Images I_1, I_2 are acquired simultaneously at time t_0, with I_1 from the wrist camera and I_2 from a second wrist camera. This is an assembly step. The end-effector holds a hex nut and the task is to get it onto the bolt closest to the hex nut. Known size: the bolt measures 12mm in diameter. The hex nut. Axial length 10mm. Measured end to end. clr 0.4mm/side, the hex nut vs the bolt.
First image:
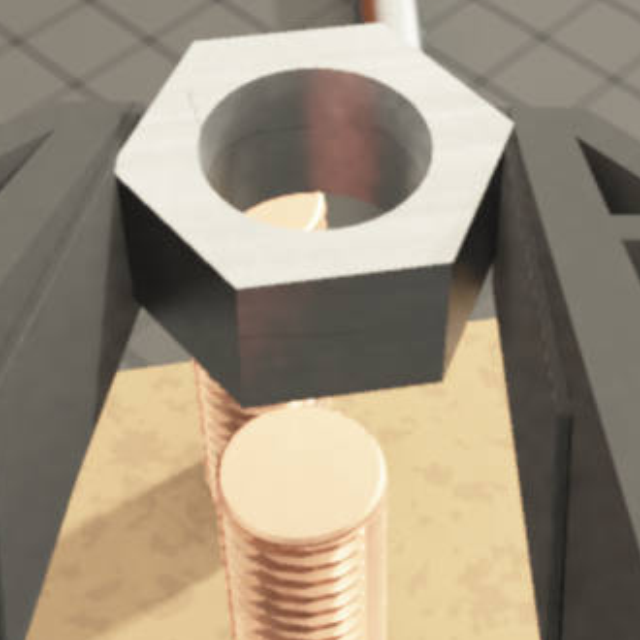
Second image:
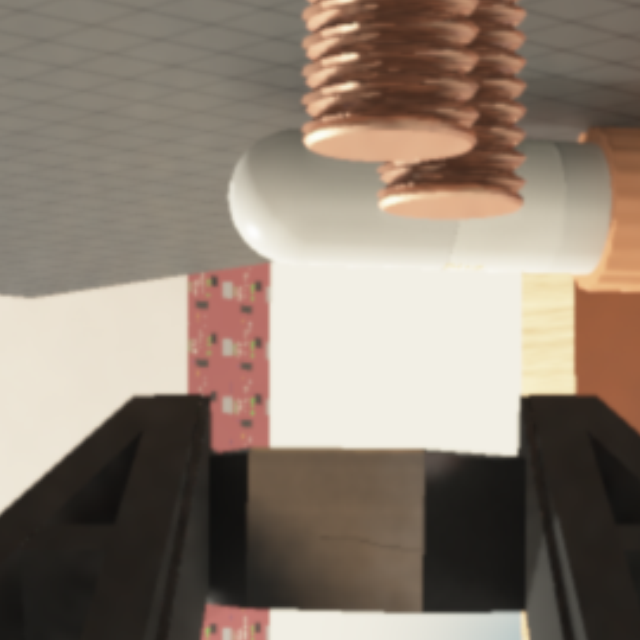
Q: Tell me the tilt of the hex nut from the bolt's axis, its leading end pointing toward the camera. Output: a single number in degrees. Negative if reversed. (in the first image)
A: 0

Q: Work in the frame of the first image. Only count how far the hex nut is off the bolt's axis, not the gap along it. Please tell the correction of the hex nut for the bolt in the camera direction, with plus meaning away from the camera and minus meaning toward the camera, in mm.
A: +0.7 mm

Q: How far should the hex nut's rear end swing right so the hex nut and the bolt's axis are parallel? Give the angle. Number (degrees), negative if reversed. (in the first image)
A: -1
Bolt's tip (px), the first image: (300, 470)
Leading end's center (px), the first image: (316, 271)
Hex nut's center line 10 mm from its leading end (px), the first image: (315, 147)
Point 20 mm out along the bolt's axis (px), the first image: (290, 271)
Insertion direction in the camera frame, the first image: [-0.01, 0.69, 0.72]
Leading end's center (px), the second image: (366, 454)
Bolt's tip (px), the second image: (390, 146)
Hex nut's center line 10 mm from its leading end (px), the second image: (363, 605)
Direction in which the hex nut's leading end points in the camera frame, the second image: [0.02, -1.00, 0.04]
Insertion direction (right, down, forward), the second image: [0.00, -1.00, 0.03]
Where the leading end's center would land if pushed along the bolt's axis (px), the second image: (366, 144)
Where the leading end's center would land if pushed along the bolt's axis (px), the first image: (323, 477)

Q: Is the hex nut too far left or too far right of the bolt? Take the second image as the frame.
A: left
